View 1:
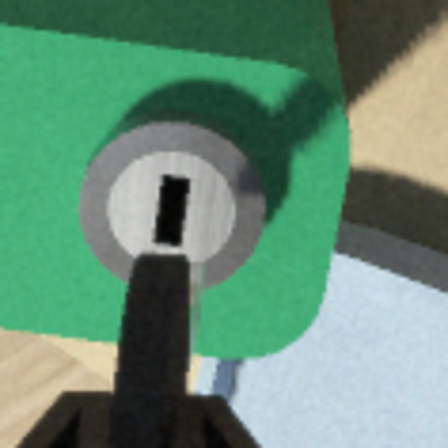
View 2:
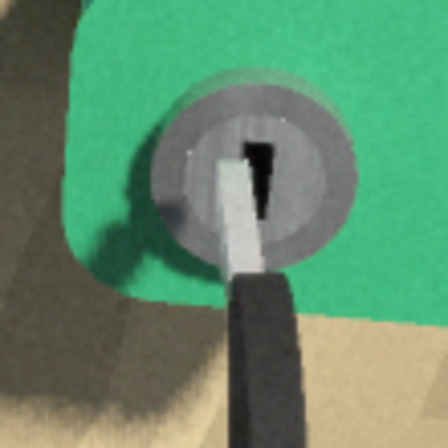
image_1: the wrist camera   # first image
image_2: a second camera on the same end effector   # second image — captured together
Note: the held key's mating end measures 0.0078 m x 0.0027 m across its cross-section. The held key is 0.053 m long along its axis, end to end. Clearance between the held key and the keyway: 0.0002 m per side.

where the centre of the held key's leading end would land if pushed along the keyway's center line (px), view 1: (193, 245)
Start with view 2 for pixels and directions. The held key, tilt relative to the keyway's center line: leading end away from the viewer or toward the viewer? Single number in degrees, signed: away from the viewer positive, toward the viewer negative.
-7
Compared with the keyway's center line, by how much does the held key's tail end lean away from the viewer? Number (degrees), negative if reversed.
7
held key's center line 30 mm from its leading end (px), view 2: (254, 382)
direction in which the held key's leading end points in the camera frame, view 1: [0.08, -0.31, 0.95]
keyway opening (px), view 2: (254, 180)
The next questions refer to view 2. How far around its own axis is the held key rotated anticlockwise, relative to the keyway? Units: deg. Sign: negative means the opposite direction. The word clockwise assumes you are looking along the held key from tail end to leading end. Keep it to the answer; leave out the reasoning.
6
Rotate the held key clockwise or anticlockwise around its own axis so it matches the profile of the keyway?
clockwise
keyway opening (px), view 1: (171, 210)
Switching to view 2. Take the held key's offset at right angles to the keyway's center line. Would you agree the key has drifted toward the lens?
Yes
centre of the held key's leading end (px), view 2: (230, 179)
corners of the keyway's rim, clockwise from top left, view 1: (162, 173), (191, 177), (180, 247), (152, 243)
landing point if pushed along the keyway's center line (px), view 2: (229, 143)
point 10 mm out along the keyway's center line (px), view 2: (257, 226)
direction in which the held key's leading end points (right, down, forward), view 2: [-0.11, -0.62, 0.78]
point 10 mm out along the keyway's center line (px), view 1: (167, 248)
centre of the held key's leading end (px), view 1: (190, 277)
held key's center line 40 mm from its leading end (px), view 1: (151, 428)
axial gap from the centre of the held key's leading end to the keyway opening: 8 mm
